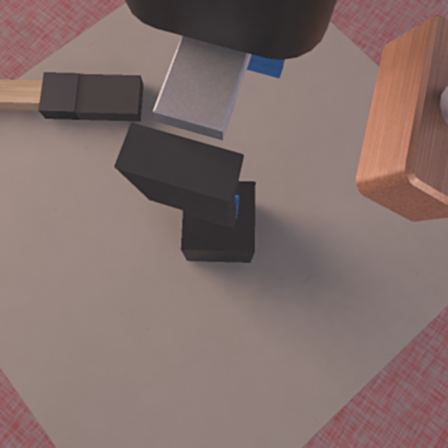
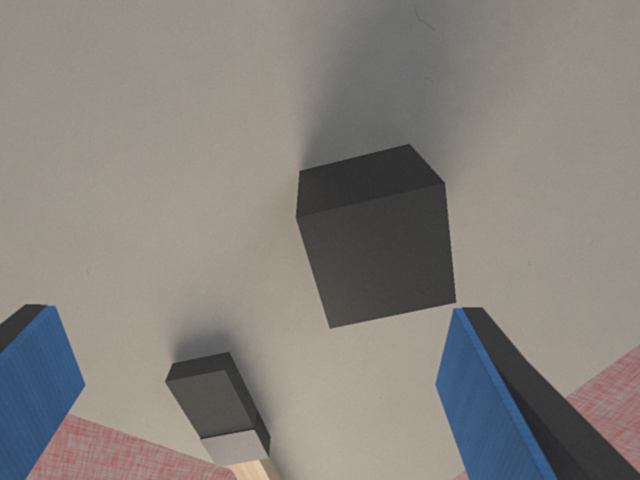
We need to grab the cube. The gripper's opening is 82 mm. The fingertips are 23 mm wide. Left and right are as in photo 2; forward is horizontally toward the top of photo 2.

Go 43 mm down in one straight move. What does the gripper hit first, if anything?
The cube
